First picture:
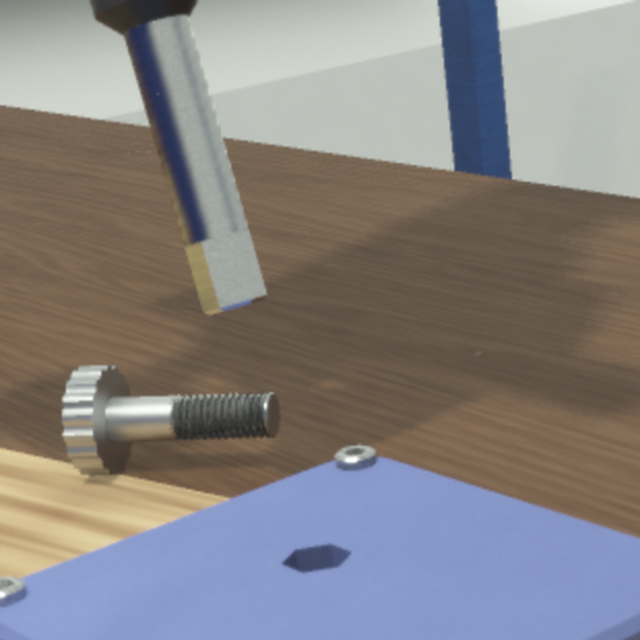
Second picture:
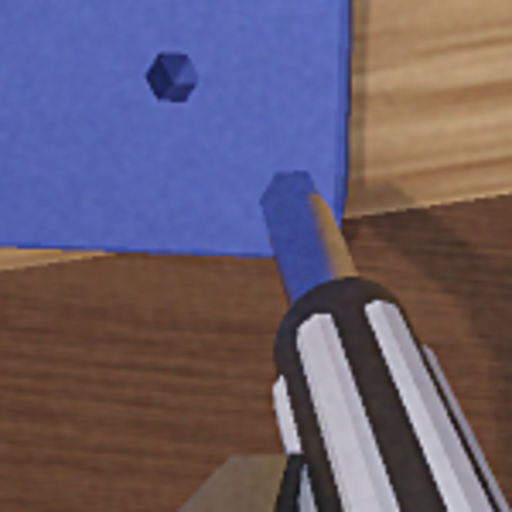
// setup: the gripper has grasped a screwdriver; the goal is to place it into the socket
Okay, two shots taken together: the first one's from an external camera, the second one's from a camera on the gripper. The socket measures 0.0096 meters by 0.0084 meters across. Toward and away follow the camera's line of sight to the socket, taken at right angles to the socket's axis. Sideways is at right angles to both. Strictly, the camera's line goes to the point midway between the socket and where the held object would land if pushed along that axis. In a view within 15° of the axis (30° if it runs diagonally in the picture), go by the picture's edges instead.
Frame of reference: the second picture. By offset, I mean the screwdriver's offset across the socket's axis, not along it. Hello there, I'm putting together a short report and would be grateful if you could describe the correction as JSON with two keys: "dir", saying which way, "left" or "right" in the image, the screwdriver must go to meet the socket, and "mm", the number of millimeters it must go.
{"dir": "left", "mm": 26}
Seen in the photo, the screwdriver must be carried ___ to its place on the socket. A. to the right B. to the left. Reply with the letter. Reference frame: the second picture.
B
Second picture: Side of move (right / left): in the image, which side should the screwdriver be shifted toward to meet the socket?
Left
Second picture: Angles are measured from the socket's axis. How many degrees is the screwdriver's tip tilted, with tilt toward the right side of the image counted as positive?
-14°
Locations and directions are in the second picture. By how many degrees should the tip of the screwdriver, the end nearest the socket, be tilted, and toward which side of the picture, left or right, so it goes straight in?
14° to the right
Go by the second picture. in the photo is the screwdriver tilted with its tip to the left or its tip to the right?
left
